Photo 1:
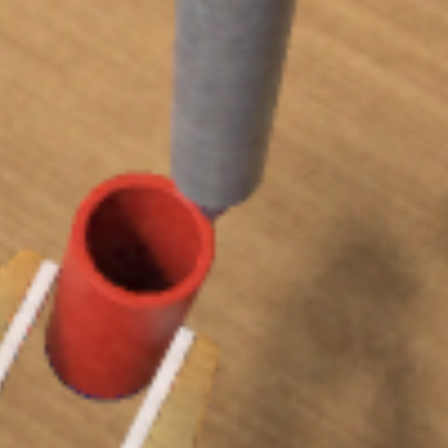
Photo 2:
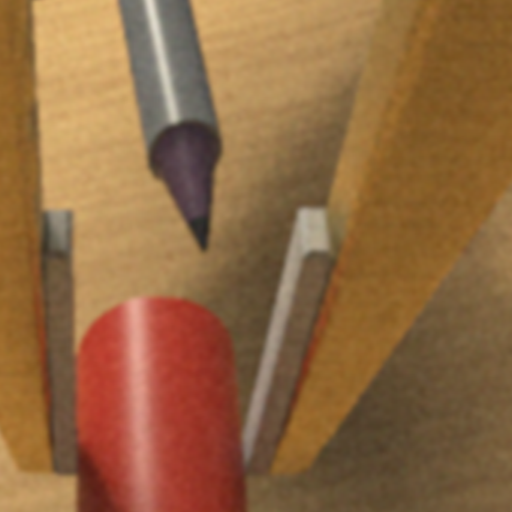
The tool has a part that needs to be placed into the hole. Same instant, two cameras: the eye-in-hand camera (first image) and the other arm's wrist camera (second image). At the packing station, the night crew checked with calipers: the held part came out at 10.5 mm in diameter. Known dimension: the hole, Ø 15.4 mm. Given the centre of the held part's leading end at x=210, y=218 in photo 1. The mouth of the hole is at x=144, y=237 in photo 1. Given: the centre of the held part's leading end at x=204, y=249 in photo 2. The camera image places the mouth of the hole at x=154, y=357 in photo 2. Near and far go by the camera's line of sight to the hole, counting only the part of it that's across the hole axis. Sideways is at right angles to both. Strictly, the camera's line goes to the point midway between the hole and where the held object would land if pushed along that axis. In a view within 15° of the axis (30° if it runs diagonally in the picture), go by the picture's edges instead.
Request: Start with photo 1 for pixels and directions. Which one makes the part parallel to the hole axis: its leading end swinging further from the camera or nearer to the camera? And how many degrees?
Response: nearer, 5°

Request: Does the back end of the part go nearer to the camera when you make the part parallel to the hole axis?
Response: no

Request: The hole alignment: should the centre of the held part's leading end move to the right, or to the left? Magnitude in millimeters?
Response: left, 6.8 mm

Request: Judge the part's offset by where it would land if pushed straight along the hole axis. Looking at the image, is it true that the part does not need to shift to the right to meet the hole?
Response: Yes

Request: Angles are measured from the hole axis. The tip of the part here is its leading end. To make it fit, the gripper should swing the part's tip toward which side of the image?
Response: Left

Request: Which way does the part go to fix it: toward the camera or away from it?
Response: Away from the camera, 2.0 mm.

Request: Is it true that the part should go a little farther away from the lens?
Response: Yes

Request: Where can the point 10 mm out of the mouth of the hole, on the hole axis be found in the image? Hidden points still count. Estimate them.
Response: x=155, y=208

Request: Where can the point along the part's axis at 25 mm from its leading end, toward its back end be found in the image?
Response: x=220, y=136

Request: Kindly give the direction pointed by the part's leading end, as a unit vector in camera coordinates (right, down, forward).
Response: [0.01, 0.35, 0.94]

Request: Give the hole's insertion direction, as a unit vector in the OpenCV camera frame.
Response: [-0.13, 0.38, 0.92]

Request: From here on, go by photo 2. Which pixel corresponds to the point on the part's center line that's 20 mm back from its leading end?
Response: x=182, y=140

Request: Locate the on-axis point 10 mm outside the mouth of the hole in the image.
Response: x=152, y=300

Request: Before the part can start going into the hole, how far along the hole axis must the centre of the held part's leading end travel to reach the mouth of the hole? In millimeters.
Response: 17.7 mm

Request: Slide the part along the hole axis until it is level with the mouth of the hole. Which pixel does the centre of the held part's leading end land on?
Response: x=212, y=347

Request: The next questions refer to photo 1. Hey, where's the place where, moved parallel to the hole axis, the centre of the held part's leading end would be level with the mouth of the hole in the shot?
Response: x=186, y=270
